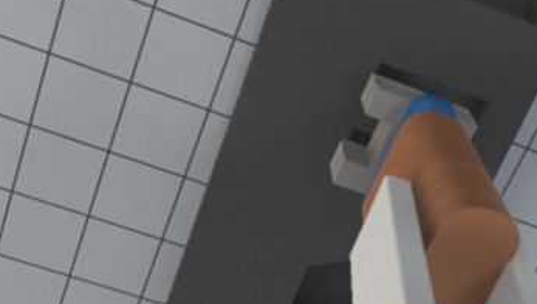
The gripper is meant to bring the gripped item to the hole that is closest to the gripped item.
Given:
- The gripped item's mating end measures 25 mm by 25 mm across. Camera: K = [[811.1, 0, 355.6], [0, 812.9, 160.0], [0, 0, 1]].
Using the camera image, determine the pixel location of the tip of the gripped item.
(397, 135)
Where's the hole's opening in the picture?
(413, 133)
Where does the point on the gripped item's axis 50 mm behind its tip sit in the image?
(439, 247)
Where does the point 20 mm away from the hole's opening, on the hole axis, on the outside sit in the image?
(422, 167)
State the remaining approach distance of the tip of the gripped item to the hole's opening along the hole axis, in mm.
10.3 mm
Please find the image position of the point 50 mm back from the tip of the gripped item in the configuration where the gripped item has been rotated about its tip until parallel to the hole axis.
(422, 242)
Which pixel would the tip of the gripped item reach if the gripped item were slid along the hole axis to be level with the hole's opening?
(394, 118)
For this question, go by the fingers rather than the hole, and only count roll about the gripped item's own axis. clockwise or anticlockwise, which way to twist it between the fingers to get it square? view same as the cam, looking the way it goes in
anticlockwise
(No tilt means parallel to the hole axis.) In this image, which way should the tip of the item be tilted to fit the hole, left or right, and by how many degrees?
Right, 3 degrees
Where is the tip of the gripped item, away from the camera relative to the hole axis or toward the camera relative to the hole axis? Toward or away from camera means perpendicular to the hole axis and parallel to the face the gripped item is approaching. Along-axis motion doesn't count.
Toward
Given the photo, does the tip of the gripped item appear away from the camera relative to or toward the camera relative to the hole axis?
Toward
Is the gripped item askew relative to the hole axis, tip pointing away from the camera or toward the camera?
Toward
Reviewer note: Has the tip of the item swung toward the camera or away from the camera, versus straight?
The tip has swung 2° toward the camera.
